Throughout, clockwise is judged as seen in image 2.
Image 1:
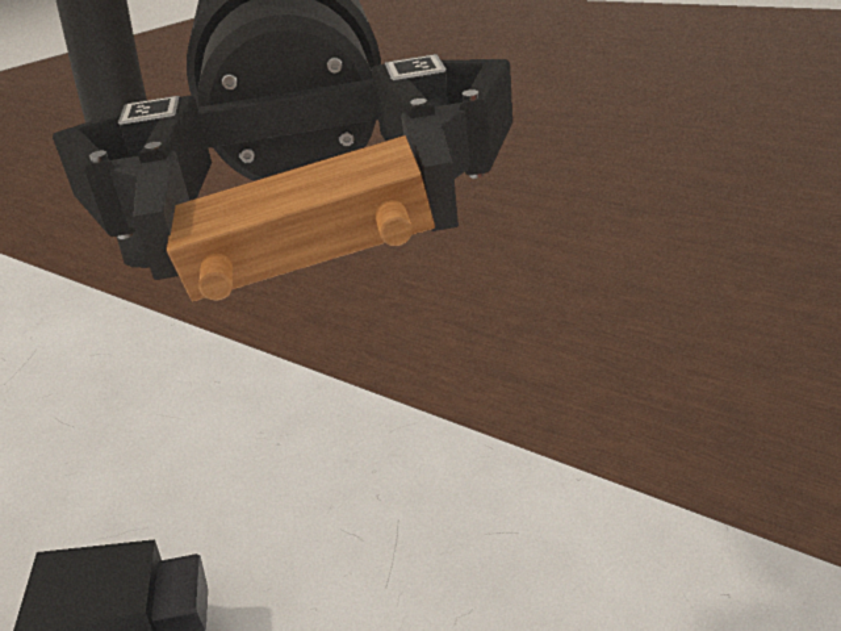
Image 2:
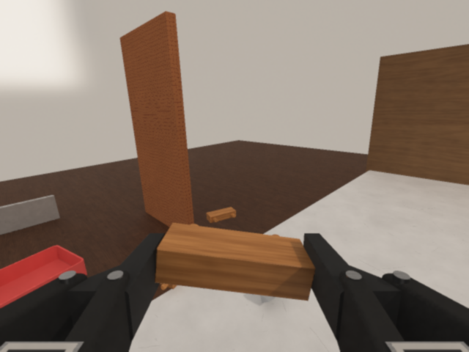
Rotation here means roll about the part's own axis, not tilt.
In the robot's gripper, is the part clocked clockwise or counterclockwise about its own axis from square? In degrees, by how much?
8 degrees clockwise
